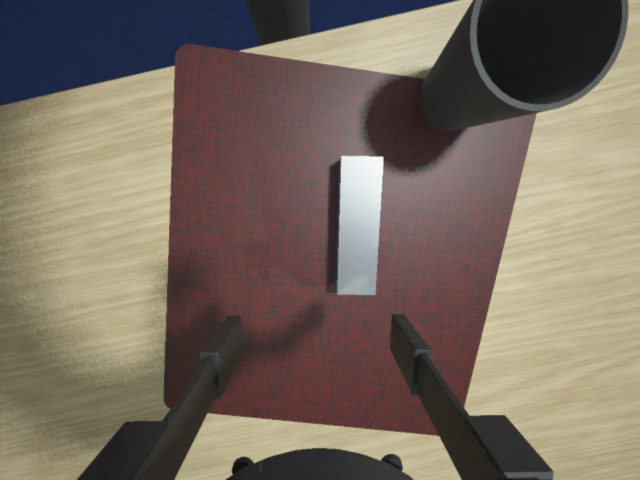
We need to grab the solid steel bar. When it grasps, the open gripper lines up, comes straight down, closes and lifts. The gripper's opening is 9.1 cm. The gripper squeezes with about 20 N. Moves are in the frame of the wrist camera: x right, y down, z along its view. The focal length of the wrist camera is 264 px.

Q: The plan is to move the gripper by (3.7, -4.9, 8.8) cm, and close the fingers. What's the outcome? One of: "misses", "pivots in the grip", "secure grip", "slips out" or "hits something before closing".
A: secure grip

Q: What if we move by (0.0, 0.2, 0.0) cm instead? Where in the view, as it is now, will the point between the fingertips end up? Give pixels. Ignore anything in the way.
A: (316, 336)

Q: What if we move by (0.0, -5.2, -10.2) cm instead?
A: (310, 262)

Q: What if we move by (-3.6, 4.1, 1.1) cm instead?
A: (262, 389)

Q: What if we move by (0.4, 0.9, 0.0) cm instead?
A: (322, 348)
